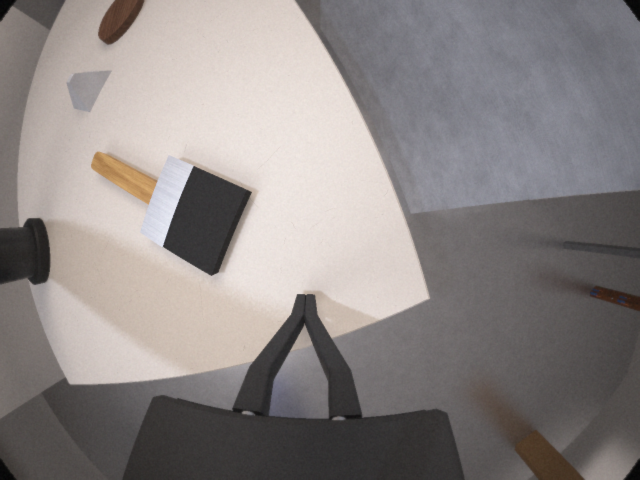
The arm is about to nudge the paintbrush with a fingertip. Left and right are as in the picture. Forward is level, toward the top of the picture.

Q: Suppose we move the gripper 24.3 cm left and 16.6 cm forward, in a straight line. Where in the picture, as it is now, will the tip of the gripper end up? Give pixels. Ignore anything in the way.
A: (86, 123)

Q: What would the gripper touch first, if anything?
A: The paintbrush

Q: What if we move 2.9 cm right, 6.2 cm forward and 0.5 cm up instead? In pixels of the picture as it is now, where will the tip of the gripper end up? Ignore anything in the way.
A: (351, 206)

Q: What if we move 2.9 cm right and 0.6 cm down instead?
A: (348, 297)

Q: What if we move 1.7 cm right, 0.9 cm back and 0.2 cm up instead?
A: (331, 314)

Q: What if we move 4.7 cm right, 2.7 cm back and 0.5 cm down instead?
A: (372, 332)

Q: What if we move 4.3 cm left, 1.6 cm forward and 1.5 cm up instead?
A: (236, 281)
